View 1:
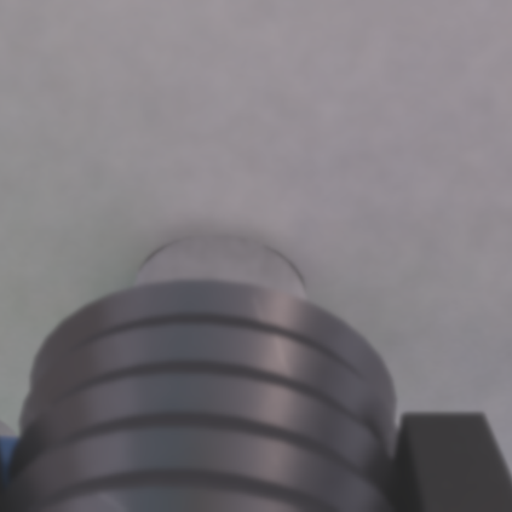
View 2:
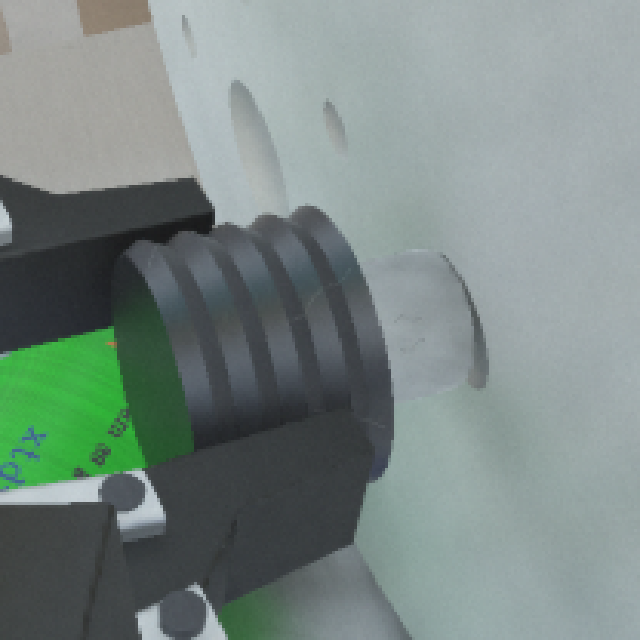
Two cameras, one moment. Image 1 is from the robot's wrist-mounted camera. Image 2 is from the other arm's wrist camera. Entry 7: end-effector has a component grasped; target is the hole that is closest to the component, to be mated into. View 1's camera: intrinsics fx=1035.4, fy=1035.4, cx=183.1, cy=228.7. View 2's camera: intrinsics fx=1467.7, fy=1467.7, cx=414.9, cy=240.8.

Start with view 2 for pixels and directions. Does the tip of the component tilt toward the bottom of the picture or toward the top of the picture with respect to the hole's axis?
Down
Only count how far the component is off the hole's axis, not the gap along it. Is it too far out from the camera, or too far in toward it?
Too far in toward the camera, 1.5 mm.
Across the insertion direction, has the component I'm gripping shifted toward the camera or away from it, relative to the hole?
It has shifted toward the camera.
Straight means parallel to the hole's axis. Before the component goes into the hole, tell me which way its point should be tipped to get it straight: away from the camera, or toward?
Toward
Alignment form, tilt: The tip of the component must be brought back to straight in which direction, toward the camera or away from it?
The tip must be brought back 7° toward the camera.
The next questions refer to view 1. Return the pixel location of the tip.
(219, 294)
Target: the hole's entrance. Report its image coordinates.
(220, 289)
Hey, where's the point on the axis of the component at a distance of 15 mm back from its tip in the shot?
(210, 406)
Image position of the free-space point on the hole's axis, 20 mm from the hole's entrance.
(207, 453)
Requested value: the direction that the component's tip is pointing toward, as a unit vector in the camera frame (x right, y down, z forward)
[0.08, -0.67, 0.73]
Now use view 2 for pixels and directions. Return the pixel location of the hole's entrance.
(456, 321)
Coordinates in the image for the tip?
(442, 317)
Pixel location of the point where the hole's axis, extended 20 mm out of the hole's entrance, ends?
(313, 371)
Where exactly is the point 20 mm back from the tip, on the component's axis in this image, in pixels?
(297, 353)
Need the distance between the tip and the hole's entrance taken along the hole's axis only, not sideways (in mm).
2.1
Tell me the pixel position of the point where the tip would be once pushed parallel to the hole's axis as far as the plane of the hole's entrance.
(456, 312)
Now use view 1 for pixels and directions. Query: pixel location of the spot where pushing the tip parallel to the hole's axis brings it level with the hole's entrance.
(220, 279)
